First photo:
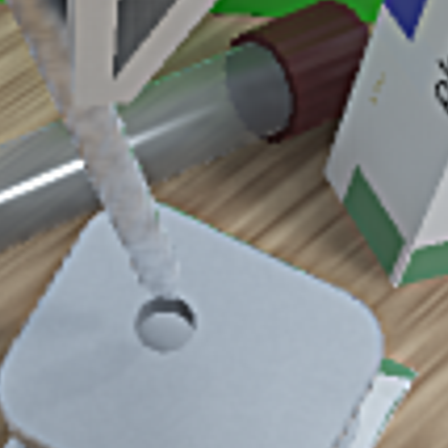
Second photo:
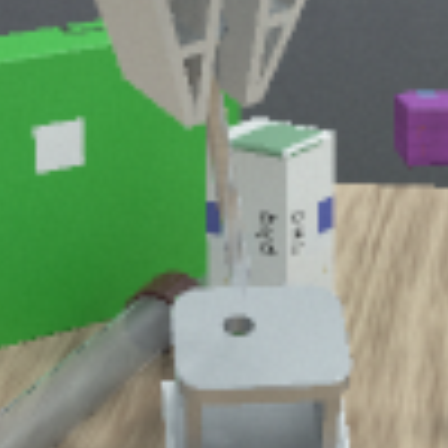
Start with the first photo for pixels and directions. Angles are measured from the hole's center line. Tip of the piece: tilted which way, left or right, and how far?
9° to the right
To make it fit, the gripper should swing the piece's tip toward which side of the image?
Left
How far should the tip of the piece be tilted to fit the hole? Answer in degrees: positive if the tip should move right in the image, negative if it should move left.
-9°
